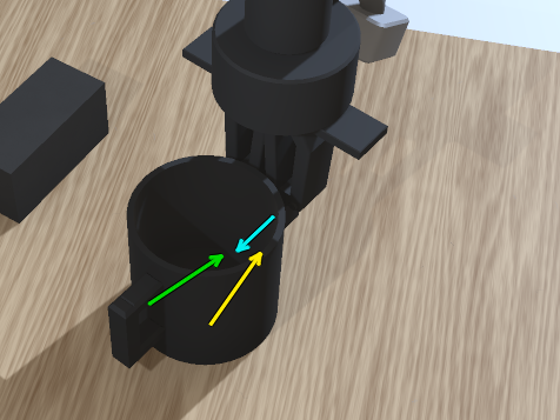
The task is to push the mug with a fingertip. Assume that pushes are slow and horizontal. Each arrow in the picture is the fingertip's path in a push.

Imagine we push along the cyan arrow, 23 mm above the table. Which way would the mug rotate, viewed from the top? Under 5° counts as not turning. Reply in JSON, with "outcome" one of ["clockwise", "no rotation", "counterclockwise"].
{"outcome": "no rotation"}
